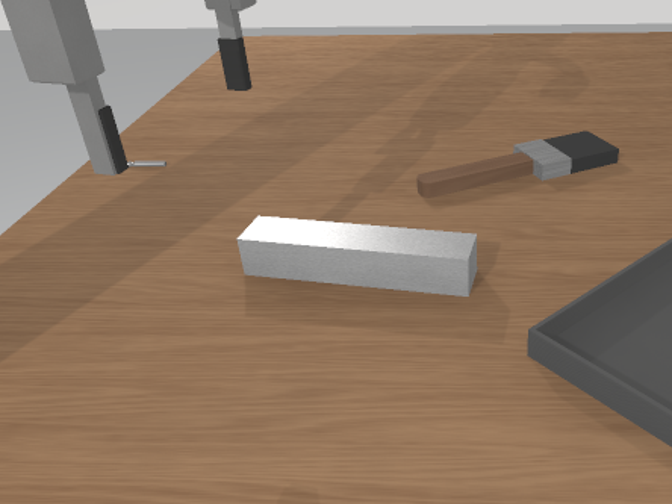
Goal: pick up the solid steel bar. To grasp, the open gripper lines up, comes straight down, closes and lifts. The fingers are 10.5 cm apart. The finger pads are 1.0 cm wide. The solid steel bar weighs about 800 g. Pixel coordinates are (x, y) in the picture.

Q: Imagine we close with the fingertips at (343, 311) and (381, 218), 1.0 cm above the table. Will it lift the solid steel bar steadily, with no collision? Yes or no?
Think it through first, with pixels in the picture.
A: Way in: clear.
The fingers overlap it by 1.5 cm from their tips.
Width at the pads: 2.9 cm
Once gripped, the pads press on it about 5° from head-on.
Weight: about 800 g
Center of mass: (359, 254), 0.3 cm horizontally from the middle of where it's gripped
The pads can hold that.
Answer: Yes
